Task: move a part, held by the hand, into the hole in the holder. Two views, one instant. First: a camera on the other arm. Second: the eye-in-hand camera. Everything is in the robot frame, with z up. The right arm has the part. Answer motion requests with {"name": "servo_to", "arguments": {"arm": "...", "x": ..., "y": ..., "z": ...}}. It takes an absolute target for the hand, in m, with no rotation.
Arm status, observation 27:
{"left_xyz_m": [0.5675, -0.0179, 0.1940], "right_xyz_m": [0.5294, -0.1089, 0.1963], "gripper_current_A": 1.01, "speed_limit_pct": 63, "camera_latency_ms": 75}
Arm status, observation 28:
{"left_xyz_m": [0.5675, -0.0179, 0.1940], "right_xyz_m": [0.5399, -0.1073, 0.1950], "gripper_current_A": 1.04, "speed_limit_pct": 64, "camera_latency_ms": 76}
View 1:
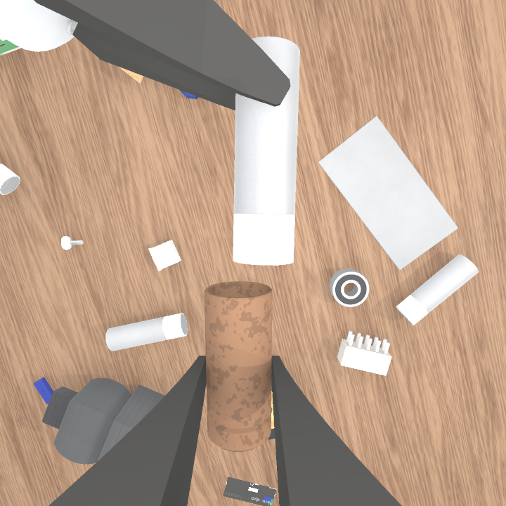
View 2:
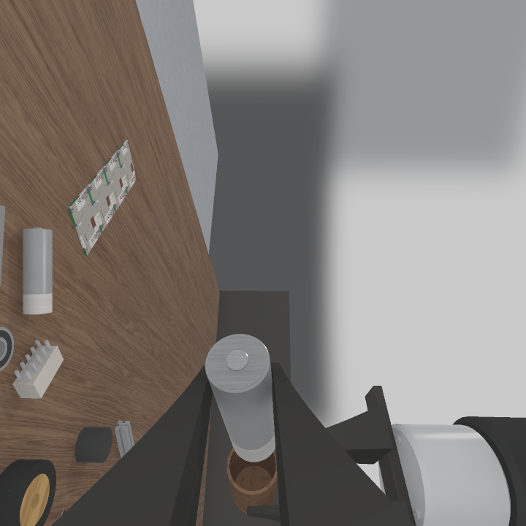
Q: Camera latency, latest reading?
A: 76 ms
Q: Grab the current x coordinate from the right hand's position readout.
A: 0.5399 m
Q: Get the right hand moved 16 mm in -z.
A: {"name": "servo_to", "arguments": {"arm": "right", "x": 0.5399, "y": -0.1073, "z": 0.1790}}
